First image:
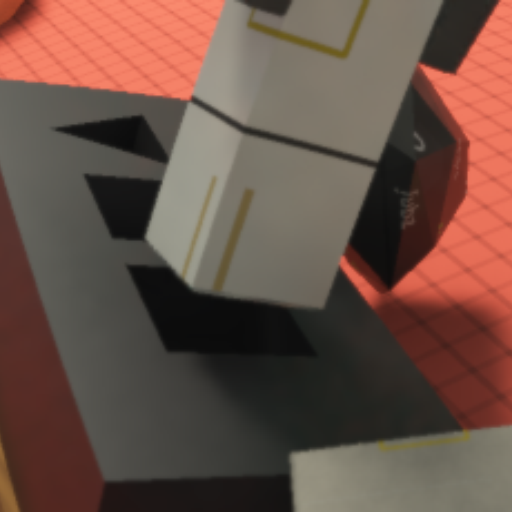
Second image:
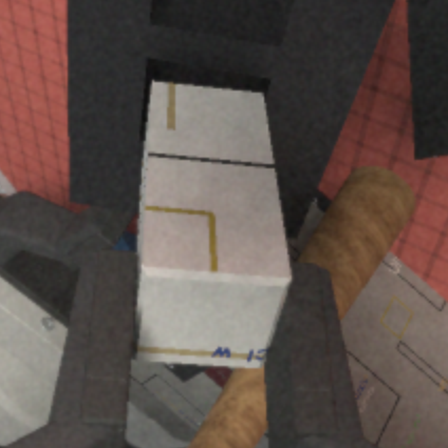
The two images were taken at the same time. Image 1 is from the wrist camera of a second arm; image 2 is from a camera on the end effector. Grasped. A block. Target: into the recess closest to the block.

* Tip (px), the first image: [230, 277]
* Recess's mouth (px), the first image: [219, 308]
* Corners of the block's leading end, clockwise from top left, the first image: [150, 246], [261, 265], [313, 310], [193, 291]
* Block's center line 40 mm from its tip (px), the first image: [314, 40]
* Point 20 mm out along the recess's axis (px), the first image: [255, 200]
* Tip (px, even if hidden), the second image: [200, 129]
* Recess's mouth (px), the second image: [201, 112]
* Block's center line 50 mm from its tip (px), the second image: [206, 308]
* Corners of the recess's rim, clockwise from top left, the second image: [147, 57], [271, 79], [248, 160], [138, 141]
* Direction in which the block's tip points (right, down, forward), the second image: [-0.02, -0.65, 0.76]
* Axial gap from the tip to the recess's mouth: 5.8 mm
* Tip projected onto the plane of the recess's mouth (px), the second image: [202, 110]
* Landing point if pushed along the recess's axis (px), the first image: [220, 307]
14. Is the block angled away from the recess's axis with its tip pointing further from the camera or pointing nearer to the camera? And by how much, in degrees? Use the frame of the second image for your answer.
Further, 11°
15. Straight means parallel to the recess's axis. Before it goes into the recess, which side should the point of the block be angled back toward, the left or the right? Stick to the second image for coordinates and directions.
It should be angled back toward the right.
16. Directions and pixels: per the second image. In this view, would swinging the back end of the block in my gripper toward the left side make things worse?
No
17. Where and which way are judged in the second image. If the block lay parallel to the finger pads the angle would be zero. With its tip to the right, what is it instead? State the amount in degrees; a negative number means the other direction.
0
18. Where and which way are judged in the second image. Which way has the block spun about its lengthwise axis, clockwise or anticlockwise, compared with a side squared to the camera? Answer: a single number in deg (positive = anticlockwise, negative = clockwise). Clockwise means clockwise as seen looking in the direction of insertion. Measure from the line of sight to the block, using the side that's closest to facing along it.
-10
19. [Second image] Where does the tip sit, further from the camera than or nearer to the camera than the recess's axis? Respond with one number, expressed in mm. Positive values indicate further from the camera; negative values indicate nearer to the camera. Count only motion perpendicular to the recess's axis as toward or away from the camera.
-0.5
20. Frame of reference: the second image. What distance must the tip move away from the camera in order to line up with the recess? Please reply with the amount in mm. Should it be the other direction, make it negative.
0.5
